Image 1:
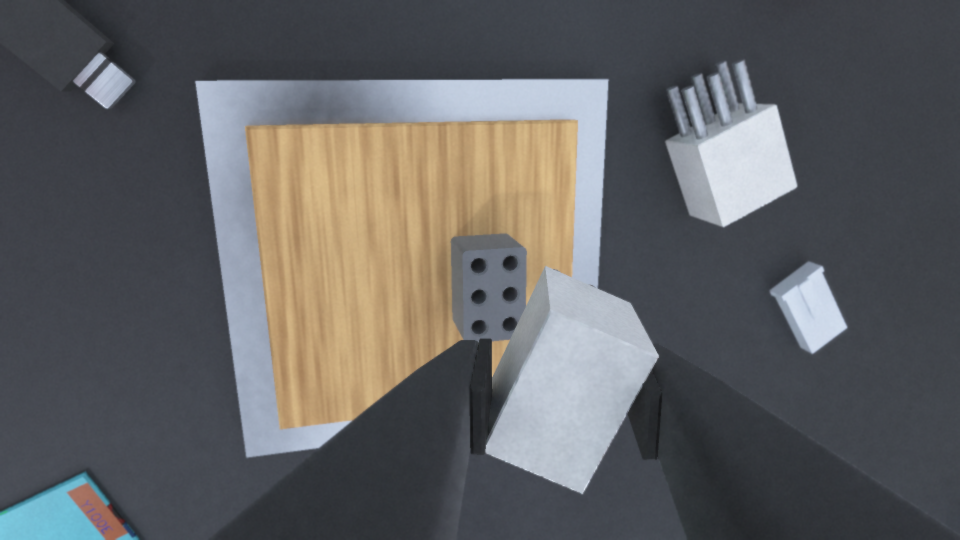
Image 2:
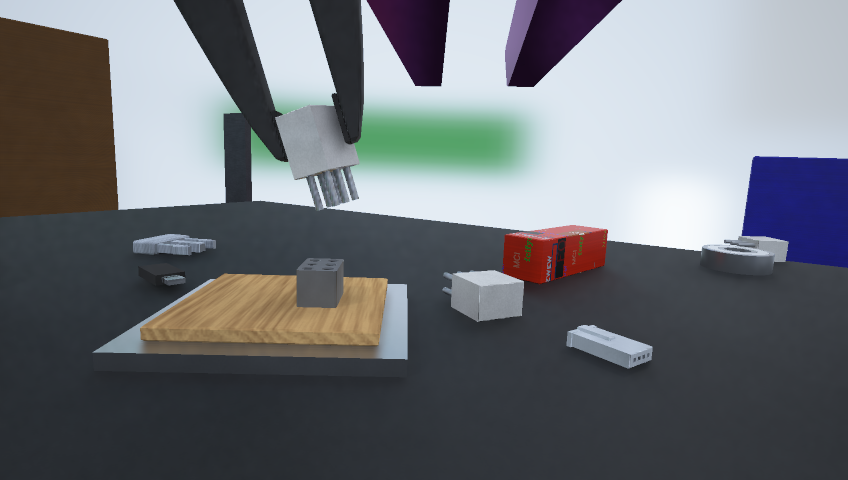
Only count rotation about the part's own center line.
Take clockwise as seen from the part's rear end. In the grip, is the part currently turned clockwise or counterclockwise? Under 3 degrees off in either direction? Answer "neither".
Clockwise
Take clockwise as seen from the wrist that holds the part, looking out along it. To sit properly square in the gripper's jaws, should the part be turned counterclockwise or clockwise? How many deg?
23.7 degrees counterclockwise
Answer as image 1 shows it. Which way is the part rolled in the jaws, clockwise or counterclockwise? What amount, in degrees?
23.7 degrees clockwise
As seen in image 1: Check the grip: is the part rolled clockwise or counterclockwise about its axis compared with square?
Clockwise
